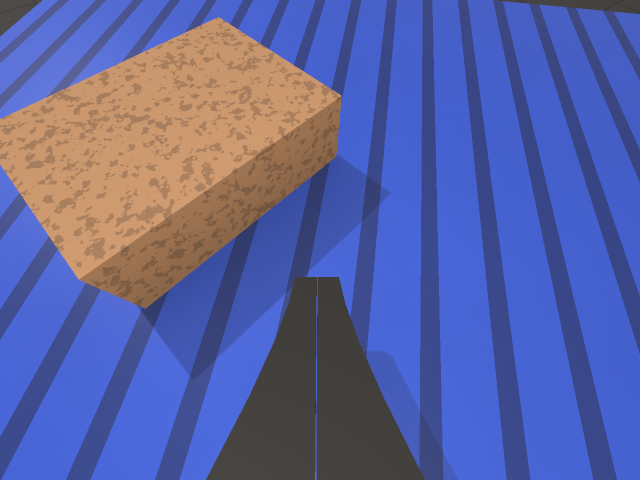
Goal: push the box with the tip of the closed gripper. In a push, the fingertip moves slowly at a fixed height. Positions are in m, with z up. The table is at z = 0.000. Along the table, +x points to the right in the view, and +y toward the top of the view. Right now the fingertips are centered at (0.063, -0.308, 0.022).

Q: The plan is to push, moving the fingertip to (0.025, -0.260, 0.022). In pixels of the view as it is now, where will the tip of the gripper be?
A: (219, 170)

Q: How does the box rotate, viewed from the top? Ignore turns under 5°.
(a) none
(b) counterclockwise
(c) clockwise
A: a

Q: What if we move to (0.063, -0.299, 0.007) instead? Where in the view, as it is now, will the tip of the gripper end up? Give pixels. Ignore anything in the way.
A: (317, 280)
